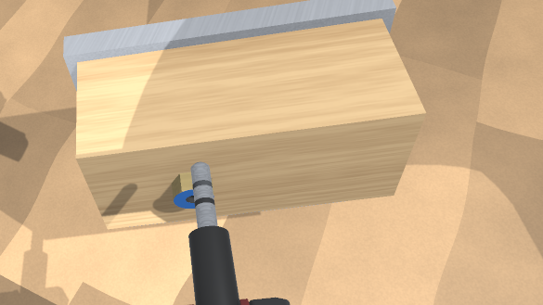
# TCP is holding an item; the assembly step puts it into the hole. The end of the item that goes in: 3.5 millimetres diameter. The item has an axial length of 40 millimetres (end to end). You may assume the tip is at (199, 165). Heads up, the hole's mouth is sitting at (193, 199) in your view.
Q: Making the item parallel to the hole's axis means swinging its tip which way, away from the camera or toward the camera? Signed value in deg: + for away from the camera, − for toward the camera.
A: -2
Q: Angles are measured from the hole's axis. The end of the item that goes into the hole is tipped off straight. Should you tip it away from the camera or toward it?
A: toward
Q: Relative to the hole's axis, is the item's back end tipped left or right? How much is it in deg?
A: left, 1 degree
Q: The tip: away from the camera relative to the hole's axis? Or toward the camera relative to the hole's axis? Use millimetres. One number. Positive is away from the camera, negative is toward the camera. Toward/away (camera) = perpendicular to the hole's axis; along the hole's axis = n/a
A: -29.3
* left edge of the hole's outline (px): (185, 200)
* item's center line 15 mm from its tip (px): (209, 240)
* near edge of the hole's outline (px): (193, 195)
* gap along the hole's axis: 8.4 mm
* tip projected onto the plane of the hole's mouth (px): (194, 128)
